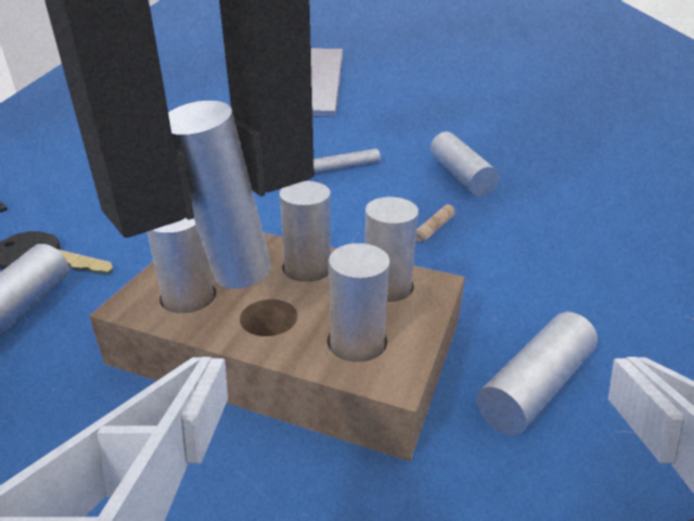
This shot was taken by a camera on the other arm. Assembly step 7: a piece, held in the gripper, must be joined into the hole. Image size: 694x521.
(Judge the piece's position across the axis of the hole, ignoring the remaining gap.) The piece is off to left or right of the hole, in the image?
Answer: Left

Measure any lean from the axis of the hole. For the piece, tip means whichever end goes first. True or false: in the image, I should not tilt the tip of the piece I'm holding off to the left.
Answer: False

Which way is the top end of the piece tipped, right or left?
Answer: It's tipped left.

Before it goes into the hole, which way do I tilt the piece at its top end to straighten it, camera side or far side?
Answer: Far side

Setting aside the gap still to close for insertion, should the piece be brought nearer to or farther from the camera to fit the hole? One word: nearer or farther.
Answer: farther
